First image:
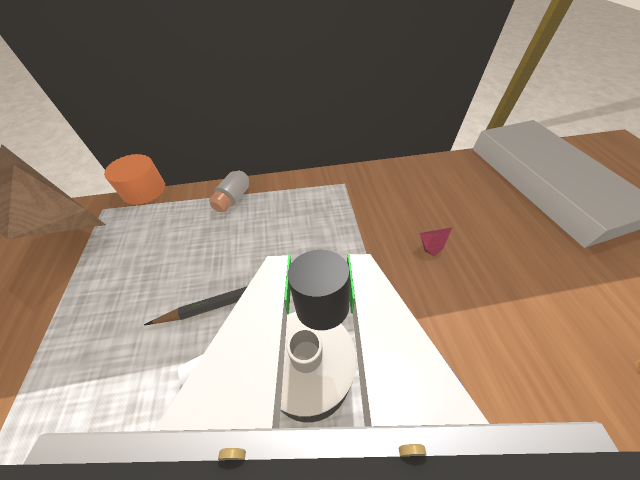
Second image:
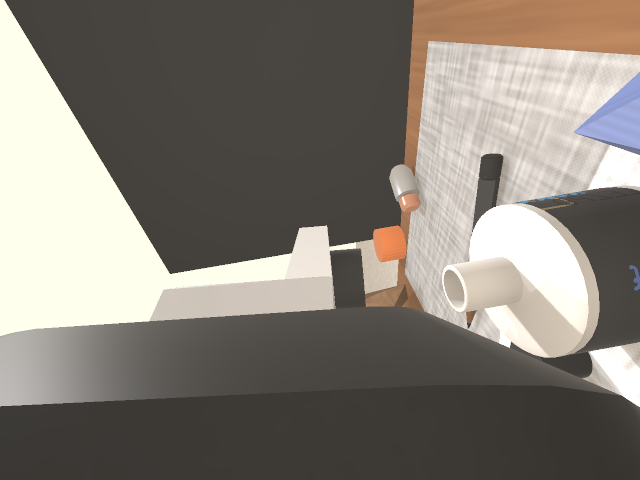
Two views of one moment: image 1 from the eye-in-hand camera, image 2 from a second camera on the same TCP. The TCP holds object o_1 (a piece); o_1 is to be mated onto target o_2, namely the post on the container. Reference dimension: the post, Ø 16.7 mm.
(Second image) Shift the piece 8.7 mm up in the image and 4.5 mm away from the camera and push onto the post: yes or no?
No. That move goes the wrong way. Tilt the piece's rear end 7° down in the image and 9° towards the camera, pivoting on its leading end. Shift the piece 8.7 mm down in the image and 4.5 mm away from the camera. Then slide it straight on.
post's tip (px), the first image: (304, 344)
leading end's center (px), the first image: (322, 306)
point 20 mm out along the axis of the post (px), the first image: (301, 329)
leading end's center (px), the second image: (363, 278)
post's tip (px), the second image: (453, 288)
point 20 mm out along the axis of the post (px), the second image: (397, 298)
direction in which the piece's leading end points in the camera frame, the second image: [0.99, -0.08, -0.15]
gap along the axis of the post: 31.1 mm
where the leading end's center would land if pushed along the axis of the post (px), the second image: (452, 262)
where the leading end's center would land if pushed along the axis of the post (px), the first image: (322, 333)

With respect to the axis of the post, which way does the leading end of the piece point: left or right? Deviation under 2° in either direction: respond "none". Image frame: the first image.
right

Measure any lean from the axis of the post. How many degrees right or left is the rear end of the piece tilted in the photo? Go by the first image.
3° left.
